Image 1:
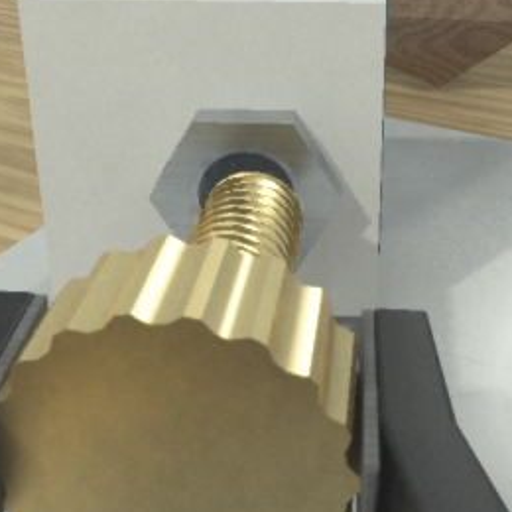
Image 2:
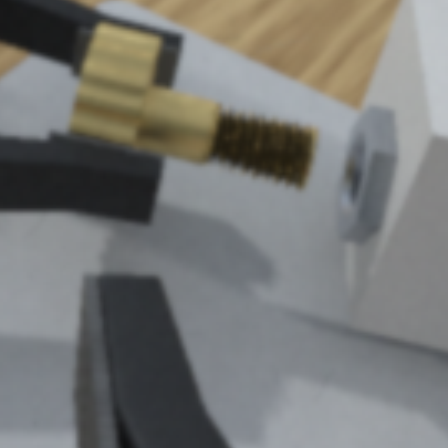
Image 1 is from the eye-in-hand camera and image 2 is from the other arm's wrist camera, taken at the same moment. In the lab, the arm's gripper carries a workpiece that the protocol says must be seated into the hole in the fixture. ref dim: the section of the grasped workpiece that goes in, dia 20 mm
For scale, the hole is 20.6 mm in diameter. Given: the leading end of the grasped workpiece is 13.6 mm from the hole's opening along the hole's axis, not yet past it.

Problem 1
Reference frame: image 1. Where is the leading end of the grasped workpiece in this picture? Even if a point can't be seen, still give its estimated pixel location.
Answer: (254, 215)
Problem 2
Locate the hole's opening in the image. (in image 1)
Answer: (245, 200)
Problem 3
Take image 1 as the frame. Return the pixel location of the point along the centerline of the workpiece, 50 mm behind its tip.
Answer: (200, 381)
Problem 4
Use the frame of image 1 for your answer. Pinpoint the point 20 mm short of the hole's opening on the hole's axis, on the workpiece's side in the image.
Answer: (234, 250)
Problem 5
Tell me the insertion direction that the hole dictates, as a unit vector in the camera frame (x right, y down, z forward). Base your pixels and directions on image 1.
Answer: [0.03, -0.37, 0.93]
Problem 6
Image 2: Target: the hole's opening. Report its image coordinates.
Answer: (353, 172)
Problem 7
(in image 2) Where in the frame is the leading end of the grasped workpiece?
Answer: (310, 159)
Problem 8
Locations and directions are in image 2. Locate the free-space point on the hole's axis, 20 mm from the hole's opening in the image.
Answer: (284, 157)
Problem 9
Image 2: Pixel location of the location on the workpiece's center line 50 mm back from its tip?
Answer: (140, 115)
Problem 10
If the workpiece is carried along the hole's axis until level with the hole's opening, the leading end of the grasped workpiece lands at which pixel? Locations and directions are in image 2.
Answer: (357, 169)
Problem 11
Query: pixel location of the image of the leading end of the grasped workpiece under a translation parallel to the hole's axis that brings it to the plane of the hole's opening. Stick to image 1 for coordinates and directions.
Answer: (260, 183)
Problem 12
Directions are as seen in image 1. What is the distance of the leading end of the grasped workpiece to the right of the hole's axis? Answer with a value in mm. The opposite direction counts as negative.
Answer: +2.3
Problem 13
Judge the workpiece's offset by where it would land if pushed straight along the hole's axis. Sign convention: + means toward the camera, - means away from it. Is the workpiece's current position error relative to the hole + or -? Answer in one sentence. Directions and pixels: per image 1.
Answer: The error is +.
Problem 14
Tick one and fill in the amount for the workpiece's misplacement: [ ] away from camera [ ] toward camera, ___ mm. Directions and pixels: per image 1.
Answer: Toward camera, 4.6 mm
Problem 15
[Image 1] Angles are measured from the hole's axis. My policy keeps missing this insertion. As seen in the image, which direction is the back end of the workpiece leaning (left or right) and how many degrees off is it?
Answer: Left, 3 degrees
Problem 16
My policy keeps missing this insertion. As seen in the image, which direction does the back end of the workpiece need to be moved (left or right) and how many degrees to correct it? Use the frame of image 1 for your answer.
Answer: Right, 3 degrees
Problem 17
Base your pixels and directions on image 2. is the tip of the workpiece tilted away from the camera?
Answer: no
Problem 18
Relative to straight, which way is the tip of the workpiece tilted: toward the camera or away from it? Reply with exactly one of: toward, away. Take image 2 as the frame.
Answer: toward
